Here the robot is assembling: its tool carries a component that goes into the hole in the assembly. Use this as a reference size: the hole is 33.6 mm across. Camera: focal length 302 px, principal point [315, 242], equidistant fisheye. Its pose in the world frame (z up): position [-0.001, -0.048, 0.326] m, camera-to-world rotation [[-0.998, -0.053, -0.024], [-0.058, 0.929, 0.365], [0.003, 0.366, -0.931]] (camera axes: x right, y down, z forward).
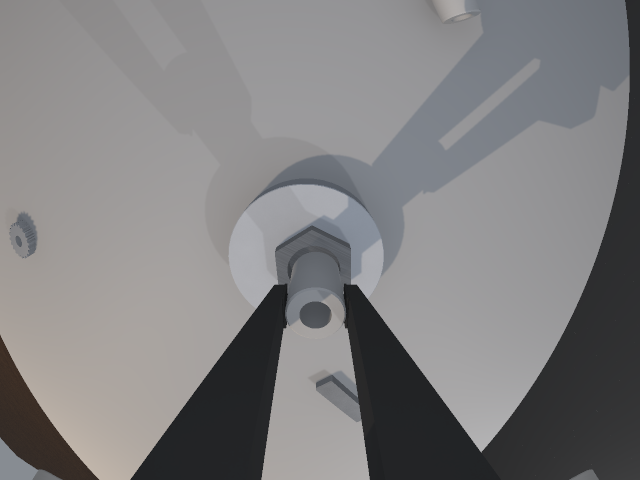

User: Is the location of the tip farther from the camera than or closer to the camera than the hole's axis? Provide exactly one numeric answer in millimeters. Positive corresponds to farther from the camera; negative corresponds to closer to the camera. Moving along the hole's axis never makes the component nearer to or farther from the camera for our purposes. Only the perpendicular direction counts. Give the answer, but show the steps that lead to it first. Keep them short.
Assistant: Tip at [315, 274], hole at [313, 270]
Gap along the axis ≈ 6.8 mm
Pushed straight in, it lands at [315, 269]
Its miss has a component of 1.6 px closer to the camera
Scale that way ≈ 1.42 px/mm
Offset = 1.6 / 1.42 = 1.1 mm
So: -1.1
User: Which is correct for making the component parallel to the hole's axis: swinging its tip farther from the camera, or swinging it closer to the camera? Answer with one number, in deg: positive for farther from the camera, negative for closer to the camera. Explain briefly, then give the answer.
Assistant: If it were straight, the component would be seen about 28° from end-on
It's seen about 25° from end-on
Its back end leans 28 - 25 = 3° closer to the camera, so its tip points farther from the camera
So: -3
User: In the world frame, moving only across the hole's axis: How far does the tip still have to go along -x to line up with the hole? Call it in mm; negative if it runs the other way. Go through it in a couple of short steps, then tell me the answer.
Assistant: Move right ≈ -1.1 mm, along [-1.00, -0.06, 0.00]
Move farther from the camera ≈ 1.1 mm, along [-0.06, 1.00, 0.00]
x: -1.1 × -1.0 + 1.1 × -0.06 = 1.0 mm
So: -1.0
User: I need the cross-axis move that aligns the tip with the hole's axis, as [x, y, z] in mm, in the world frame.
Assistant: [1.0, 1.2, 0.0]
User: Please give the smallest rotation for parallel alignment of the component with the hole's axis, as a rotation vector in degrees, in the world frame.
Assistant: [-3, 0, 0]
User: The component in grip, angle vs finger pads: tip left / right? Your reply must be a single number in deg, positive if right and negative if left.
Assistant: 0
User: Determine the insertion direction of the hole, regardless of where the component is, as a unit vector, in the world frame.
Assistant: [0.00, 0.00, -1.00]
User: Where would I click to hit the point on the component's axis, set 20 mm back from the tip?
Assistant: [315, 289]
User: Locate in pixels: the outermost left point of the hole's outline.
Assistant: [287, 270]
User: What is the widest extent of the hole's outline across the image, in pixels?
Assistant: 53
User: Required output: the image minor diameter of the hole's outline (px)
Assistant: 47
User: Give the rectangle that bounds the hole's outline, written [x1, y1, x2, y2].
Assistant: [287, 246, 340, 293]
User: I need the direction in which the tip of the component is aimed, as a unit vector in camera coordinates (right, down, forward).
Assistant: [0.00, -0.32, 0.95]
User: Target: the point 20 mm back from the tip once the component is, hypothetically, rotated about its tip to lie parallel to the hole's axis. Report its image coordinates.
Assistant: [315, 290]
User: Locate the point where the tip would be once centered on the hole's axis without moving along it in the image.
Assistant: [313, 275]
